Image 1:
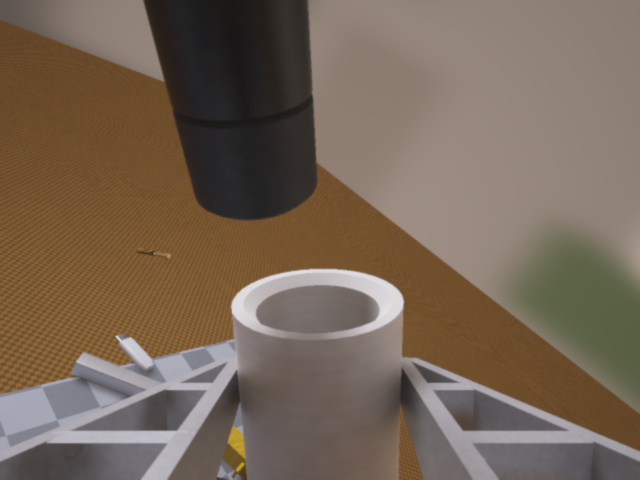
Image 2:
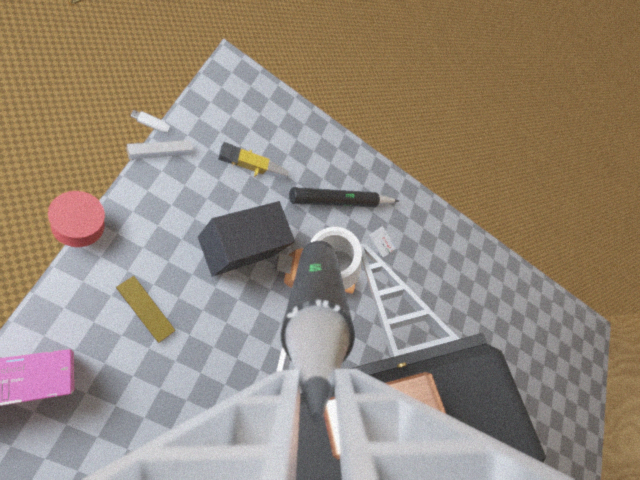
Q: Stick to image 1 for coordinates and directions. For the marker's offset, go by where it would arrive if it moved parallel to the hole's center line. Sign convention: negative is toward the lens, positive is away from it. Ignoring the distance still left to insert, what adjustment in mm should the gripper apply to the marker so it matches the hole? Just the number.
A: 4.4
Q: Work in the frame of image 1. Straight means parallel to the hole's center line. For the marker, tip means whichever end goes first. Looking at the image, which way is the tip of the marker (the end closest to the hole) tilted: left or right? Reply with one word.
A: right
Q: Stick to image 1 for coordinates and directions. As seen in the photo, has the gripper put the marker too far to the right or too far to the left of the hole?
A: It has put it too far to the left.
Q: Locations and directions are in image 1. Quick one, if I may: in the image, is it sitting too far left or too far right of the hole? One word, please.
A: left
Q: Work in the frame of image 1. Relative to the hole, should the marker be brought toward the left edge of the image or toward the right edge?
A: It should be brought toward the right edge.
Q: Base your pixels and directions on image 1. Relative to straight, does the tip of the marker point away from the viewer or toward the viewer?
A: away
